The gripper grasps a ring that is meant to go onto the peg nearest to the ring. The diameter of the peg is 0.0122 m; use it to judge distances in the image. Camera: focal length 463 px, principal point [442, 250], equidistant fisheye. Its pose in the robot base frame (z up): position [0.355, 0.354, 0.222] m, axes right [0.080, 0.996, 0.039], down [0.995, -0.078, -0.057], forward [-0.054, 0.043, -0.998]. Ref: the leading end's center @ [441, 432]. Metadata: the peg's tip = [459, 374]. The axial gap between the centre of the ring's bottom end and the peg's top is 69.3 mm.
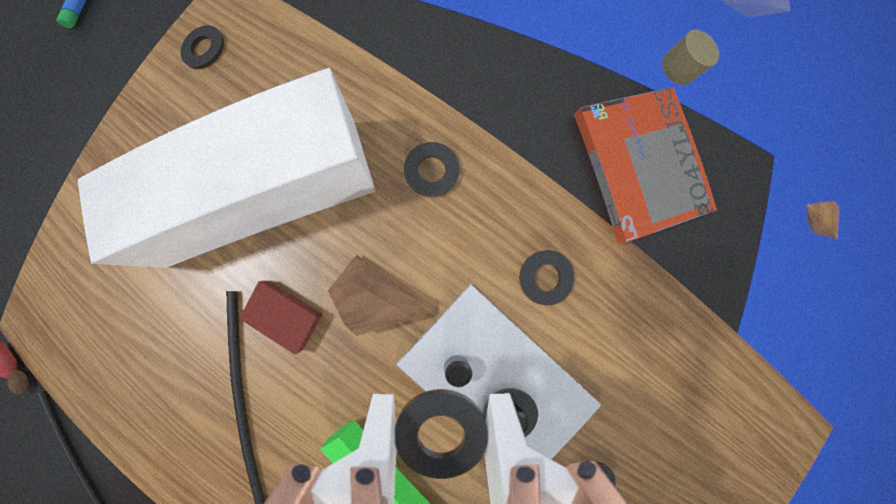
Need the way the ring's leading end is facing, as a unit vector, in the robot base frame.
[-0.02, 0.04, -1.00]
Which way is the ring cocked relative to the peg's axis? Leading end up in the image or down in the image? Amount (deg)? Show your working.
Leading end at [441, 432]
10 mm back along its center line: [441, 444]
If it were straight, that would be at [442, 443]
The difference has a component of 0.9 px down in the image
At about 3.36 px/mm, that's 0.9 / 3.36 = 0.3 mm
Its tail end leans asin(0.3 / 10) = 2° that way, so its leading end points up in the image
Final answer: up, 2 degrees
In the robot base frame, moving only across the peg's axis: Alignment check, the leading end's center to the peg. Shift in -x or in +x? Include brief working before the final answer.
Move right ≈ 10.3 mm, along [0.08, 1.00, 0.00]
Move down in the image ≈ -2.5 mm, along [1.00, -0.08, 0.00]
x: 10.3 × 0.08 + -2.5 × 1.0 = -1.7 mm
Final answer: -x
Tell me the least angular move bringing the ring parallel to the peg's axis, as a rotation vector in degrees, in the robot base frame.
[-2, -1, 0]
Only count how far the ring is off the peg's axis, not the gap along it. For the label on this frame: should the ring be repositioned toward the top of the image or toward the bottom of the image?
Top
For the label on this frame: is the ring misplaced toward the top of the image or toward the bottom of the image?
Bottom
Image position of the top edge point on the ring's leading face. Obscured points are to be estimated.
[441, 388]
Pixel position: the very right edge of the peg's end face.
[469, 374]
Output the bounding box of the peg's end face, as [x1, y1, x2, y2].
[448, 365, 469, 384]
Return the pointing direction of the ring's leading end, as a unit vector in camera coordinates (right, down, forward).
[0.00, 0.03, 1.00]
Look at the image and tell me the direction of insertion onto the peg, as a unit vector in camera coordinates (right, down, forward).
[-0.04, 0.06, 1.00]
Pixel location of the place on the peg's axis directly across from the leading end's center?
[476, 423]
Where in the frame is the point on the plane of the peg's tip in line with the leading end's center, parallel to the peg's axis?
[435, 380]
